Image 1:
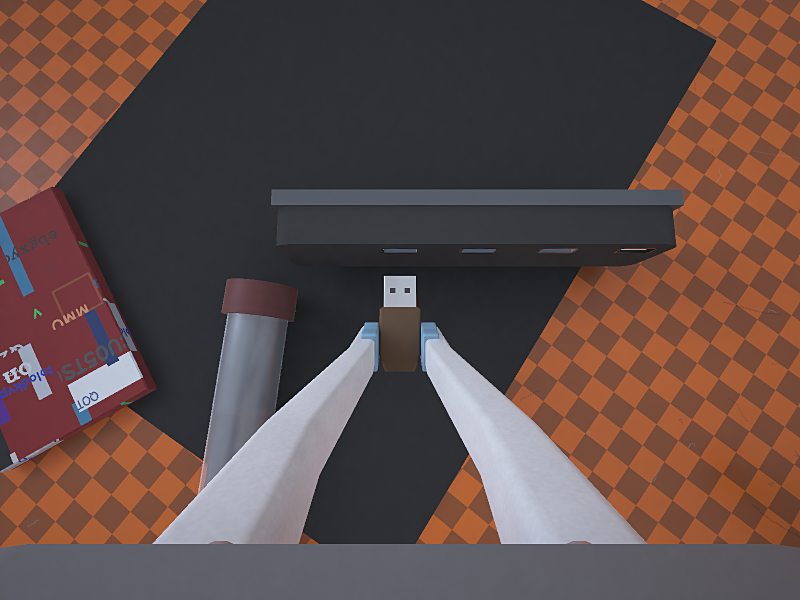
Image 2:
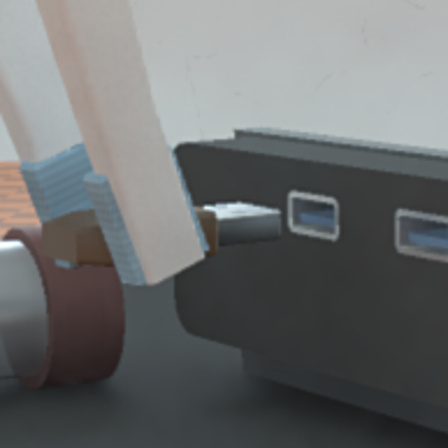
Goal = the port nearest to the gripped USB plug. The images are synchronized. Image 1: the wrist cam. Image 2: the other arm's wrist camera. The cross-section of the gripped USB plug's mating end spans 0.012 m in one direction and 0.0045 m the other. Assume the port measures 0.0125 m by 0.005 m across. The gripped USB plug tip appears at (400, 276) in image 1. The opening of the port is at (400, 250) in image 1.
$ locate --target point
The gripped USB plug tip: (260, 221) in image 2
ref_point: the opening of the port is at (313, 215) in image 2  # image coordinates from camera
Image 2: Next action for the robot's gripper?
It's lined up and straight, so push it straight in.
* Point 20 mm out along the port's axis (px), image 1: (400, 303)
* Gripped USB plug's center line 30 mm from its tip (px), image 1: (399, 357)
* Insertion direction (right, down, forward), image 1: [0.00, -0.99, 0.15]
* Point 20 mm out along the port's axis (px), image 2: (205, 227)
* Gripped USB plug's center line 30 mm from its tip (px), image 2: (89, 239)
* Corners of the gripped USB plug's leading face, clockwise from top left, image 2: (239, 203), (280, 210), (281, 239), (240, 231)
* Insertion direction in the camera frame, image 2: [0.78, -0.14, 0.60]
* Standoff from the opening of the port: 9.9 mm
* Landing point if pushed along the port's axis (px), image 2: (312, 215)
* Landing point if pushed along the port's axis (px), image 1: (400, 250)
